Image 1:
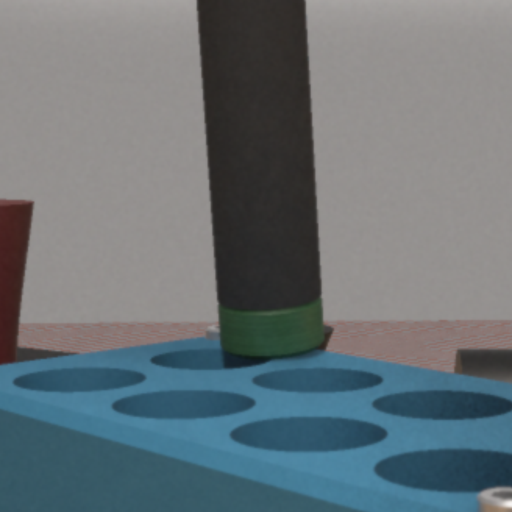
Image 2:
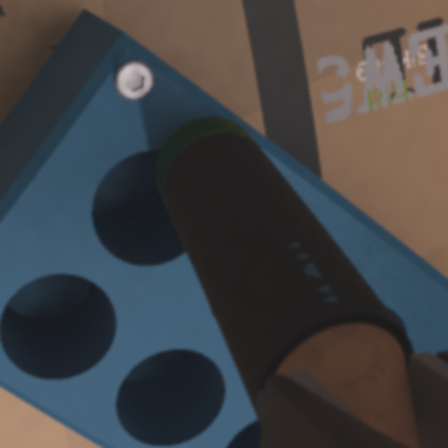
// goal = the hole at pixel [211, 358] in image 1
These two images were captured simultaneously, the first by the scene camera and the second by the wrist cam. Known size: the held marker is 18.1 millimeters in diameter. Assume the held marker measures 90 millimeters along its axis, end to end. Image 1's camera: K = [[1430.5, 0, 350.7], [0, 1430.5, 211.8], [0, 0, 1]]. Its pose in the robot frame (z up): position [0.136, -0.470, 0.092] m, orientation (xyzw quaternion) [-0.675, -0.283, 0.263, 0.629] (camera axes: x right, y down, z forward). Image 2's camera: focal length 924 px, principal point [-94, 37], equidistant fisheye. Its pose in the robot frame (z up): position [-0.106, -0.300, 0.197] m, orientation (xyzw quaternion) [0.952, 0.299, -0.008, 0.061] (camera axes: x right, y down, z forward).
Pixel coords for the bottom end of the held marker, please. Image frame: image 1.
[272, 346]
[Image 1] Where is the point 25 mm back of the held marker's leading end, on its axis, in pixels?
[263, 205]
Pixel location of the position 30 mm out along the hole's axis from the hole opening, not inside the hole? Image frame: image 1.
[210, 182]
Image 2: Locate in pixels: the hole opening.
[151, 209]
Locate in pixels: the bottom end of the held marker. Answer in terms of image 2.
[206, 166]
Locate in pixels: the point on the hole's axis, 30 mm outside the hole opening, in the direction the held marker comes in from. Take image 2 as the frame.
[194, 271]
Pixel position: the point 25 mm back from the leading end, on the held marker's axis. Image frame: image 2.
[244, 228]
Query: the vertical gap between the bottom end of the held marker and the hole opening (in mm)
1.1 mm
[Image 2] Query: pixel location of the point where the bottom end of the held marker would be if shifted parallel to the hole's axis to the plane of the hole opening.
[204, 164]
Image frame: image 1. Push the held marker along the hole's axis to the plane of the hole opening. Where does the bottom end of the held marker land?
[272, 353]
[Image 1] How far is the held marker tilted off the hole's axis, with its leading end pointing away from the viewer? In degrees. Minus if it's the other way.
5.8
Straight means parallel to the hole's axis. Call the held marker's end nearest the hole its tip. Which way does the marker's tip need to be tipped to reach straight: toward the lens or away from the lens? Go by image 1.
Toward the lens, by 5.8°.
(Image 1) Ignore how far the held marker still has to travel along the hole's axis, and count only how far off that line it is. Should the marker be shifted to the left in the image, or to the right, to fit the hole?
It should be shifted to the left.
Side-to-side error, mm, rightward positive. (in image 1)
10.5 mm
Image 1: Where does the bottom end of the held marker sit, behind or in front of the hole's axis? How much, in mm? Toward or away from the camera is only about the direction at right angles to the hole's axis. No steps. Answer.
Behind, 5.1 mm
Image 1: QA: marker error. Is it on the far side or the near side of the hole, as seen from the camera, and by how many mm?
Far side, 5.1 mm
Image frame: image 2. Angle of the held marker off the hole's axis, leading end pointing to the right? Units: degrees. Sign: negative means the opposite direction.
1.8
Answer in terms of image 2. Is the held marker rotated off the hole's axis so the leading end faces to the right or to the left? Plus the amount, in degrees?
Right, 1.8 deg
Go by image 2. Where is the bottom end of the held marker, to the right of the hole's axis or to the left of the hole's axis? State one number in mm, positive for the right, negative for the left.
8.8
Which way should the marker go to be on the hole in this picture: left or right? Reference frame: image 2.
left
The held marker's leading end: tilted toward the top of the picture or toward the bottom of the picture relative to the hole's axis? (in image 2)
Up
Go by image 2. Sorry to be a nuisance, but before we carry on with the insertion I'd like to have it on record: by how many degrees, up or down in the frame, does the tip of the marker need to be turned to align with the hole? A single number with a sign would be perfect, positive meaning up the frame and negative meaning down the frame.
-6.5°
